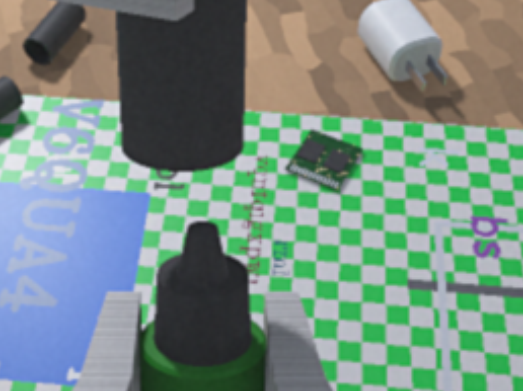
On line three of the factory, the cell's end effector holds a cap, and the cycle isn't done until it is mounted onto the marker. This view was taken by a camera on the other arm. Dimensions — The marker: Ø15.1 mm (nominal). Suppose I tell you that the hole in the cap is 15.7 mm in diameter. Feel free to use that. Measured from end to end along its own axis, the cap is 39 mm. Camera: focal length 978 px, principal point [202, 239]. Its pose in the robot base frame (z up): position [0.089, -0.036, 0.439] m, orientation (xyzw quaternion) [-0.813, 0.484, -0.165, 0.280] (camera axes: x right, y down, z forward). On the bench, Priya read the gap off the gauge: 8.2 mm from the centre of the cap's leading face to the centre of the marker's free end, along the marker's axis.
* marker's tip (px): [202, 227]
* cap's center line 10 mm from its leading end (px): [181, 83]
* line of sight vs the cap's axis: 67°
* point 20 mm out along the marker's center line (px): [202, 95]
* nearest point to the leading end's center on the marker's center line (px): [202, 176]
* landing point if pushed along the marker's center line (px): [183, 196]

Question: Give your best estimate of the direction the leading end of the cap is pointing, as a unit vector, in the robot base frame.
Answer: [-0.35, -0.19, -0.92]

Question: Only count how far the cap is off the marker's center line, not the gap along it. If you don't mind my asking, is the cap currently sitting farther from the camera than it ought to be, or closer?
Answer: farther

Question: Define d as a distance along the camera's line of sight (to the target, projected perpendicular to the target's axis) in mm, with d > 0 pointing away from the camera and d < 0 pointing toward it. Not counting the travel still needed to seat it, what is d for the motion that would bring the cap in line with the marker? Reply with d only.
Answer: -10

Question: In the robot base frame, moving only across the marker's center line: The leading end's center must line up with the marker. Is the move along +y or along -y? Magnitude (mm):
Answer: 7 mm -y

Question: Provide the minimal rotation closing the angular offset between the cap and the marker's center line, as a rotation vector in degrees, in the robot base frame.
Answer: [0, 0, 0]

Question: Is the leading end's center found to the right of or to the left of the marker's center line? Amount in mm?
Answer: 3 mm left

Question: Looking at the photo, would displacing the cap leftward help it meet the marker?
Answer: No
